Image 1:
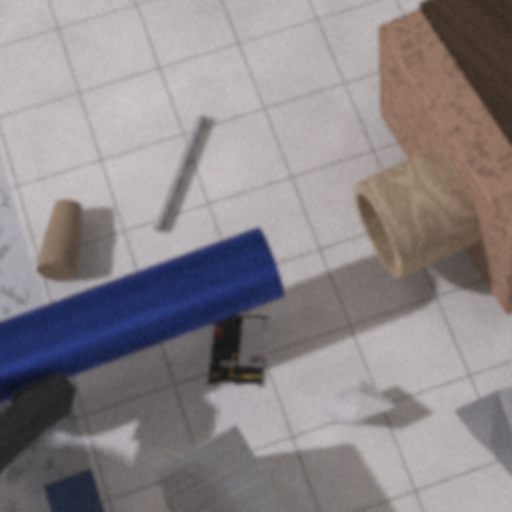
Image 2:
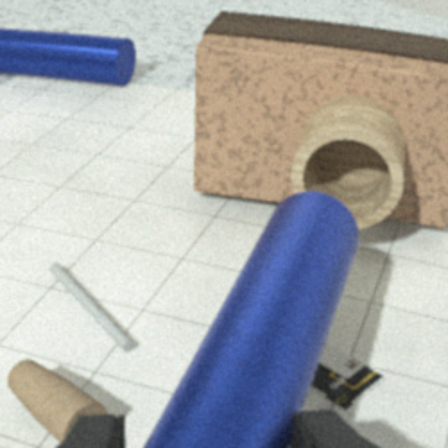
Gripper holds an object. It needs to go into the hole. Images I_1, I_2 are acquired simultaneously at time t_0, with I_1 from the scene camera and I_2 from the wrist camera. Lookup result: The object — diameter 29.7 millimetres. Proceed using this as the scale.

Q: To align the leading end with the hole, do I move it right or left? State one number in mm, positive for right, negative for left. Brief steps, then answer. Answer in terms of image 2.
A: Leading end at [314, 232], hole at [347, 180]
Gap along the axis ≈ 42.9 mm
Pushed straight in, it lands at [327, 177]
Its miss has a component of 20.3 px left
Scale that way ≈ 2.72 px/mm
Offset = 20.3 / 2.72 = 7.5 mm
So: 7.5
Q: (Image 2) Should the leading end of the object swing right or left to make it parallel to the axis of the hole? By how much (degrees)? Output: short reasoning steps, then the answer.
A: Leading end at [314, 232]
50 mm back along its center line: [277, 315]
If it were straight, that would be at [292, 320]
The difference has a component of 16.0 px left
At about 3.64 px/mm, that's 16.0 / 3.64 = 4.4 mm
Its tail end leans asin(4.4 / 50) = 5° that way, so its leading end points right
So: 5° left
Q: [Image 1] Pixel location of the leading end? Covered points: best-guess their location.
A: [271, 261]
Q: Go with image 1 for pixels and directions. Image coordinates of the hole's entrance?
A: [376, 231]
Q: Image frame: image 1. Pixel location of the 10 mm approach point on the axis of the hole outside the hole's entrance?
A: [354, 241]
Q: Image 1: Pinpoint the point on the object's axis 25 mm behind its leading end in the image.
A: [211, 284]
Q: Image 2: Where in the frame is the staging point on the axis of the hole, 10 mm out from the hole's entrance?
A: [345, 192]
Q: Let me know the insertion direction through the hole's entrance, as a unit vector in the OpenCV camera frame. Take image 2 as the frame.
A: [0.25, -0.62, 0.75]
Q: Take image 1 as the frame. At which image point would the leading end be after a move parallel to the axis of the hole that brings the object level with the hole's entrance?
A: [367, 216]
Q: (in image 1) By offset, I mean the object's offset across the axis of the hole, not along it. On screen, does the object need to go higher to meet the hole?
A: No
